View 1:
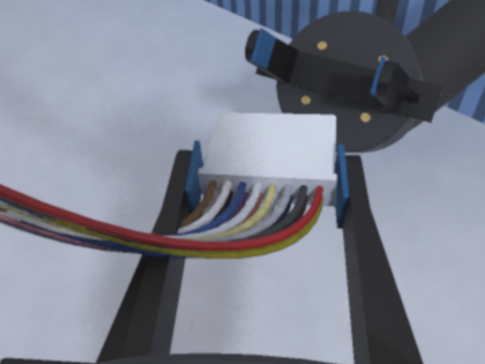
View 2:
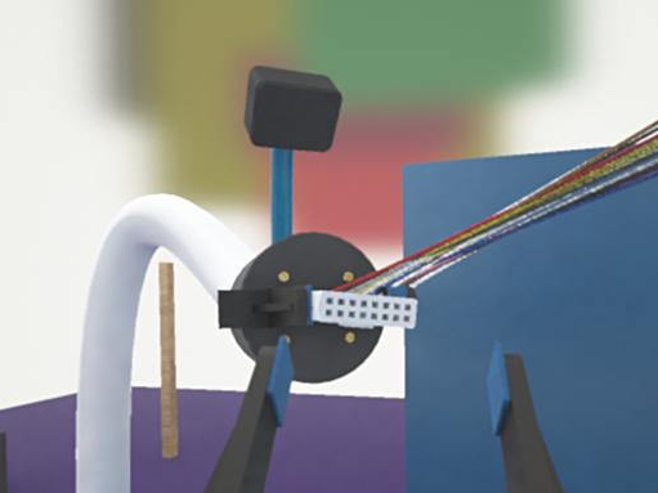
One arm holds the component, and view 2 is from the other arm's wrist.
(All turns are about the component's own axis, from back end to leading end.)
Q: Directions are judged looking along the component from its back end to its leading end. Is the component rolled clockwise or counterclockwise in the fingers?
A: Counterclockwise

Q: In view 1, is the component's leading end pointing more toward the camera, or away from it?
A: Away
